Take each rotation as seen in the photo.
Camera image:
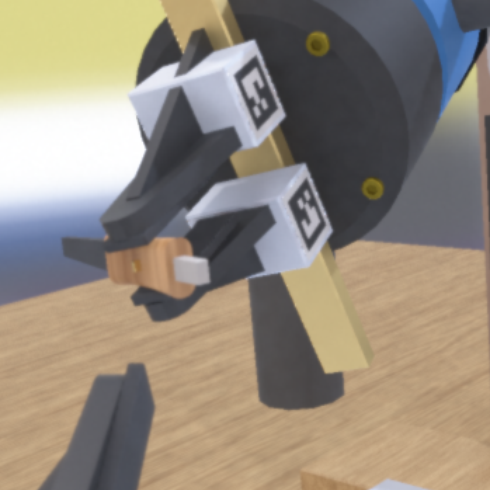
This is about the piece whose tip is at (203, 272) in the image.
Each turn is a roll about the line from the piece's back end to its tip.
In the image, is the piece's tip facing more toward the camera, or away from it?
Toward
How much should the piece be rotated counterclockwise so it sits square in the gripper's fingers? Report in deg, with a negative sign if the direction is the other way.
21
